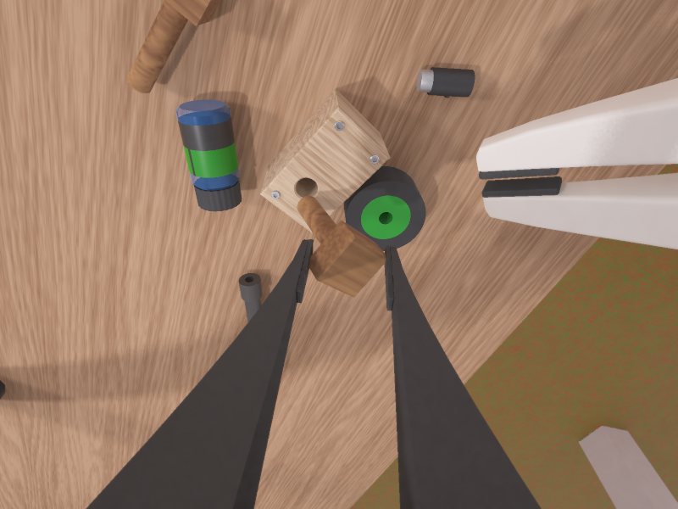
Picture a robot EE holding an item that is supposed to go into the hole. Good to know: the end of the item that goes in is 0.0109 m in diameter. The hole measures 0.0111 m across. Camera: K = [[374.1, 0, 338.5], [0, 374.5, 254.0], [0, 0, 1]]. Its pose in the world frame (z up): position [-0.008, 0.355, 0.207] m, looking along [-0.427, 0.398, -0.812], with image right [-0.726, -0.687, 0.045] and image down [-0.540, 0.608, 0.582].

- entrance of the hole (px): [306, 188]
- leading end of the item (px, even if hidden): [306, 204]
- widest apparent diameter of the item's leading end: 15 px
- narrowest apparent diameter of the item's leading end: 13 px
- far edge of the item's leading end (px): [305, 211]
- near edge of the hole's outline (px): [307, 178]
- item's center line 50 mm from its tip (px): [348, 260]
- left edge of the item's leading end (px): [299, 205]
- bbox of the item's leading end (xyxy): [299, 197, 313, 211]
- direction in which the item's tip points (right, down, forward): [-0.40, -0.55, 0.73]
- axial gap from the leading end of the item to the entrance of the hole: 1.6 mm
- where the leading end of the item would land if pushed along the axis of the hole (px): [306, 202]
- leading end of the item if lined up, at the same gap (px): [306, 190]
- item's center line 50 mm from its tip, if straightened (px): [303, 264]

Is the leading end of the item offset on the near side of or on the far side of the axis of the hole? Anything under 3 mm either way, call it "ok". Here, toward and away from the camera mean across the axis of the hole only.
far side

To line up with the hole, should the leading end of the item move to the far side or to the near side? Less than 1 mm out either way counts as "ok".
near side

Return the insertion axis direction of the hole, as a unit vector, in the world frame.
[0.00, 0.00, -1.00]

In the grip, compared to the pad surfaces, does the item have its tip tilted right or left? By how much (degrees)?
left, 28 degrees

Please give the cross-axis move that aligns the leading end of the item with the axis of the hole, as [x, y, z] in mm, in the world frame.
[5.0, -6.0, 0.0]

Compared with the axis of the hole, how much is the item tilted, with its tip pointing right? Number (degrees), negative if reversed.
-21

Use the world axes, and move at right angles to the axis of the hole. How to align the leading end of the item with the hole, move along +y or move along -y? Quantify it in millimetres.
-y, 6.0 mm
